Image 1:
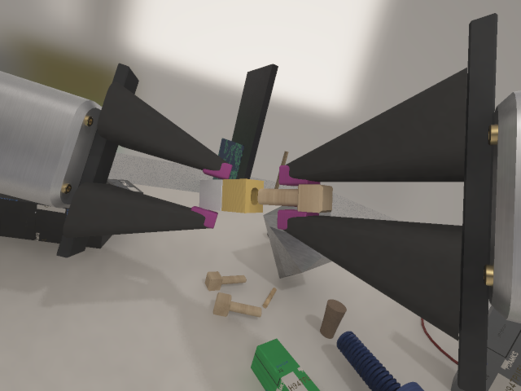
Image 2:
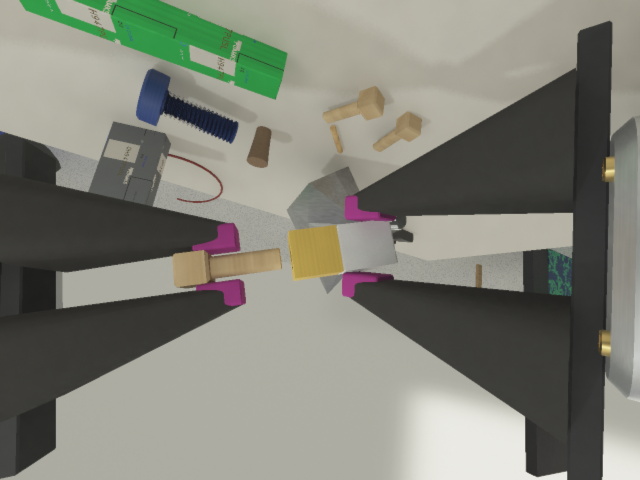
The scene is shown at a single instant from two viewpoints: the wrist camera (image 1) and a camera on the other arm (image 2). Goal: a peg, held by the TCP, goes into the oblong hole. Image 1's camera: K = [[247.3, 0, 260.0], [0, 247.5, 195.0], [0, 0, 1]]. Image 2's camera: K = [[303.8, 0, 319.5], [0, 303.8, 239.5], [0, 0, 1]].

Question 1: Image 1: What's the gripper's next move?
It's lined up and straight, so slide it straight in.
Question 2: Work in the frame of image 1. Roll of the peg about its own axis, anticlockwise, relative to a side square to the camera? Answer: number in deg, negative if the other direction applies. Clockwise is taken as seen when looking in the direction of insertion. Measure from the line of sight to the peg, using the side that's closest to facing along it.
0
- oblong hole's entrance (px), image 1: [254, 196]
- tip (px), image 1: [260, 196]
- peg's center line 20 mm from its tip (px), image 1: [293, 197]
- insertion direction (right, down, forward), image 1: [-0.77, -0.02, 0.64]
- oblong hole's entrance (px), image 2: [291, 257]
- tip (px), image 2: [280, 258]
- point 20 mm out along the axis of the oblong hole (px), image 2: [237, 264]
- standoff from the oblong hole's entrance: 4 mm
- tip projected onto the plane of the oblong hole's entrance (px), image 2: [291, 257]
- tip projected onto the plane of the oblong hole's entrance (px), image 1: [254, 196]
